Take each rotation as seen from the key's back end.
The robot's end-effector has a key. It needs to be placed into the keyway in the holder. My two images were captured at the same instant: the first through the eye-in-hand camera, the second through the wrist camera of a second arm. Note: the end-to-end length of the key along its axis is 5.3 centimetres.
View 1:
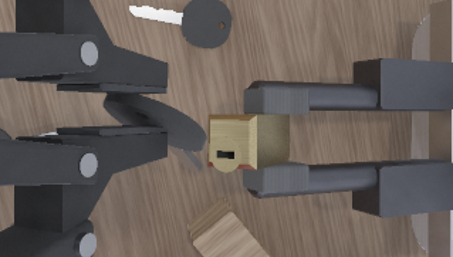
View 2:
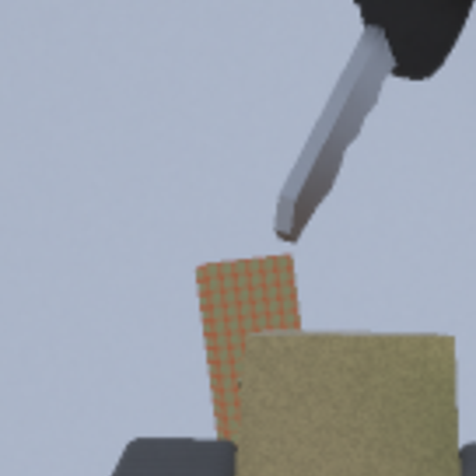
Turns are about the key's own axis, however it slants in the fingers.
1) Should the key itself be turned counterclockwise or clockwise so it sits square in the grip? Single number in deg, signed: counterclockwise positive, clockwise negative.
16.7
